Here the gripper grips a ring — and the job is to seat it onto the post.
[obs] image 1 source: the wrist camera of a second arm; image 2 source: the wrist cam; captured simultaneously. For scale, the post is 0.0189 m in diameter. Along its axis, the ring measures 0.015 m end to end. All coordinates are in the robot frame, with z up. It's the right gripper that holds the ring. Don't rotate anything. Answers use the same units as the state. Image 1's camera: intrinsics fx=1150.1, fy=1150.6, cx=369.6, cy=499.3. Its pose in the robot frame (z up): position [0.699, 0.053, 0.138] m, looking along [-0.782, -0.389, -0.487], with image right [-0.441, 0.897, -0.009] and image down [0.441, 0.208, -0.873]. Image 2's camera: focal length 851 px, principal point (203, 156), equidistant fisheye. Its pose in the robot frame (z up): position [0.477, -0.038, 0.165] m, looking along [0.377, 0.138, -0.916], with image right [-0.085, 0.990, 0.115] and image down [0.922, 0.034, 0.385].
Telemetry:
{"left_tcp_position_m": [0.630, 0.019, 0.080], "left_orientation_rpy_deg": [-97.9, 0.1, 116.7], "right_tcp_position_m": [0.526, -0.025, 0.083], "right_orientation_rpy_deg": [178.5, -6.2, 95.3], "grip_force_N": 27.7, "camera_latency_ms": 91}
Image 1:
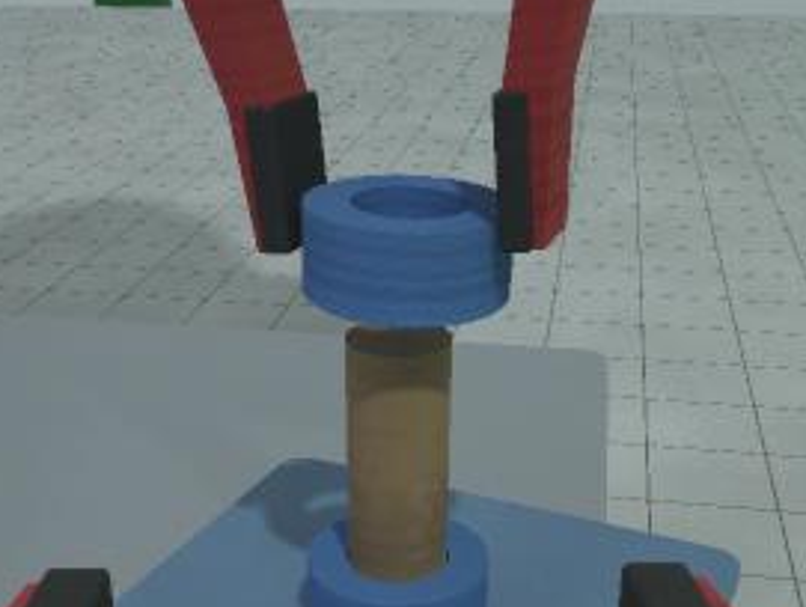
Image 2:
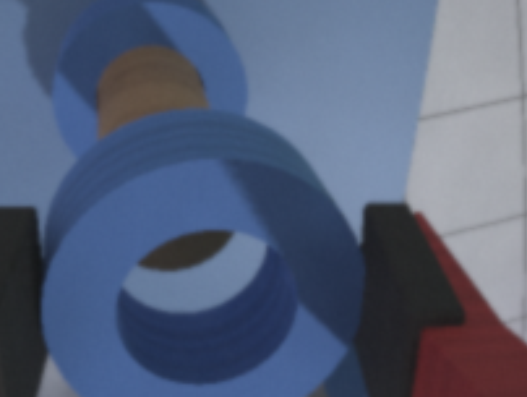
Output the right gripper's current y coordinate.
-0.025 m
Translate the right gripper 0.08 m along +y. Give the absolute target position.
[0.526, 0.055, 0.083]
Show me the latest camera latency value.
91 ms
